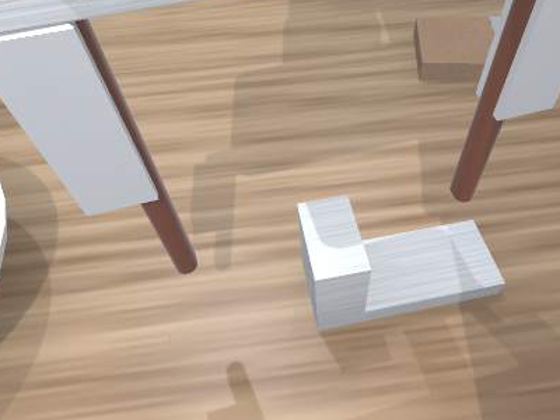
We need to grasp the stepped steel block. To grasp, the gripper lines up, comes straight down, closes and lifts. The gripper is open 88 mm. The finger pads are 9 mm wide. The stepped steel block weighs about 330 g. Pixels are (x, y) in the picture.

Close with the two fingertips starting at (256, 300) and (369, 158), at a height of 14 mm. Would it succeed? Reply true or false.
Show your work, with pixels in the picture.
Way in: clear.
The fingers overlap it by 28 mm from their tips.
They meet a corner or a slope.
That's too steep for friction to hold.
Answer: false
